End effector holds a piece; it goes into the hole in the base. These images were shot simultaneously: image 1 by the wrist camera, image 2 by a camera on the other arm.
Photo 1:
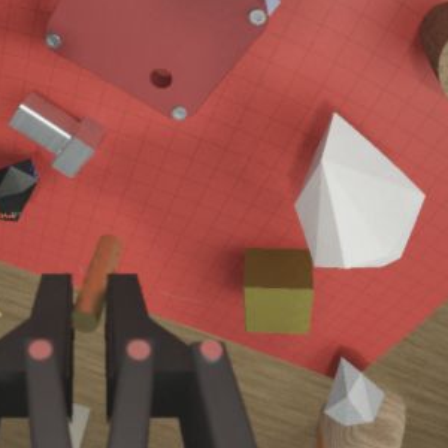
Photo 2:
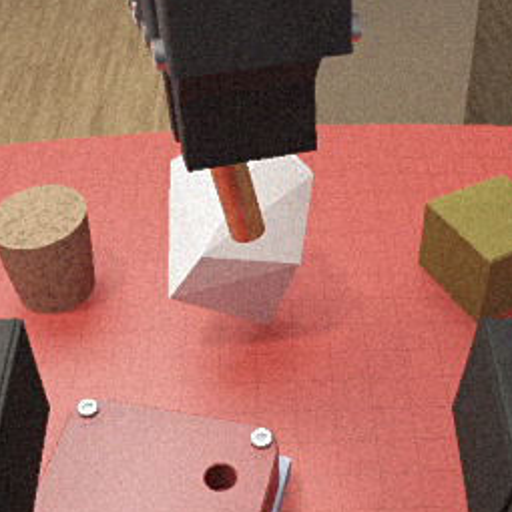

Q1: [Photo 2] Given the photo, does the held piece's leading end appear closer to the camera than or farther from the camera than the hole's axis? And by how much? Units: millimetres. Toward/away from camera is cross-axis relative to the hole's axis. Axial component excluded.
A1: farther, 1 mm
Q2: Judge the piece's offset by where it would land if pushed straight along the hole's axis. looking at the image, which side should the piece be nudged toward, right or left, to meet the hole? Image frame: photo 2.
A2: left
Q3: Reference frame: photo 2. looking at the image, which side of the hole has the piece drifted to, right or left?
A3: right
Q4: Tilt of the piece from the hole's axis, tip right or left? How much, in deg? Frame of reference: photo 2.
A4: right, 10 deg
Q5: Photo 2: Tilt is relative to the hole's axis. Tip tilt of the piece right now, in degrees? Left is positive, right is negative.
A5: -10°
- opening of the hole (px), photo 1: (160, 79)
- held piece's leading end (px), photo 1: (110, 244)
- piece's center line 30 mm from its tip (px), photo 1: (85, 315)
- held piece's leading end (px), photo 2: (247, 230)
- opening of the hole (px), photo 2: (220, 476)
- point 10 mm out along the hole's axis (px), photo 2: (217, 456)
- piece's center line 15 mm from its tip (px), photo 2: (229, 170)
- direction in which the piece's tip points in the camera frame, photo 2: [0.21, 0.59, 0.78]
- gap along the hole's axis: 84 mm
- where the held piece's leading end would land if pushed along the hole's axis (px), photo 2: (262, 470)
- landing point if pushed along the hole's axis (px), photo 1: (156, 103)
